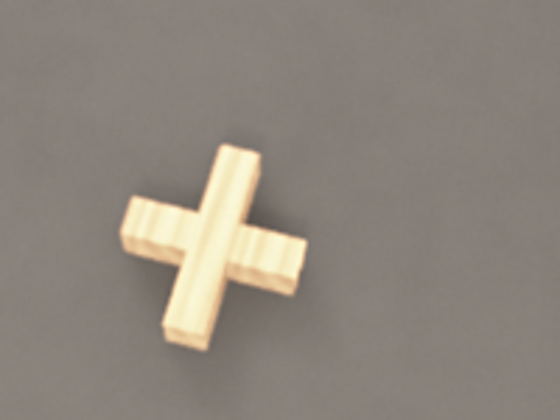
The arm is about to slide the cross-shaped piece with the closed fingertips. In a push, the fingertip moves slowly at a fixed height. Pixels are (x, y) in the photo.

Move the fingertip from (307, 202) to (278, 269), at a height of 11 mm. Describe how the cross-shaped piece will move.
It slides, and turns clockwise by about 20° (seen from above).

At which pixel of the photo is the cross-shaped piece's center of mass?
(213, 246)

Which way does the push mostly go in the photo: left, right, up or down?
down
